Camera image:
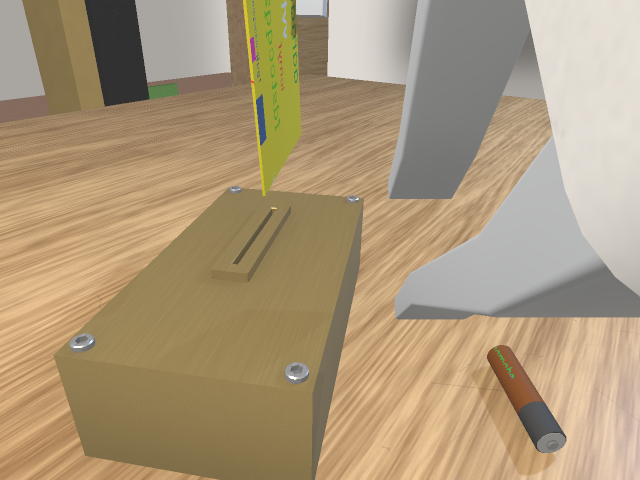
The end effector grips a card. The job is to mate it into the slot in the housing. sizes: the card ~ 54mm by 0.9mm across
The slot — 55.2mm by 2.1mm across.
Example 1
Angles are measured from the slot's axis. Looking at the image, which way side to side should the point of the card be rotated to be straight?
Left
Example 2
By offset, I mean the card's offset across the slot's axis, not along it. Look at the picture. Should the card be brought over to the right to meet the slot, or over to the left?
left
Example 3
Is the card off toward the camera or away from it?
toward
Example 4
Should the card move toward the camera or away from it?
away
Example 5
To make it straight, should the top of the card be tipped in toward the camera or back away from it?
It should be tipped 9 degrees back away from the camera.
